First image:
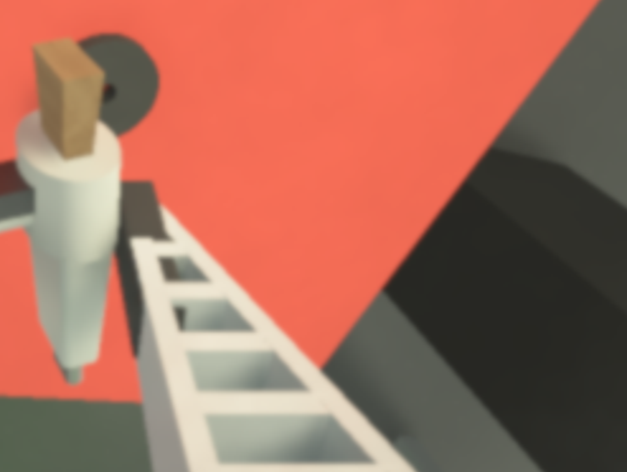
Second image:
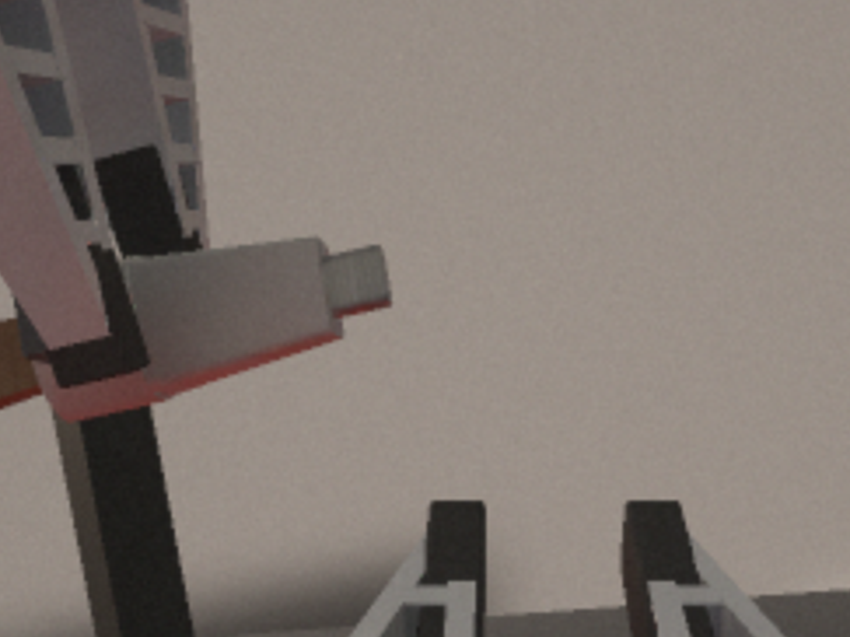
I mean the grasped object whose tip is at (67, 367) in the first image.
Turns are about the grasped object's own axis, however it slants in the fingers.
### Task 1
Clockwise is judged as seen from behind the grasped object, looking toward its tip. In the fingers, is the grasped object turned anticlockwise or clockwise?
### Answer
Anticlockwise
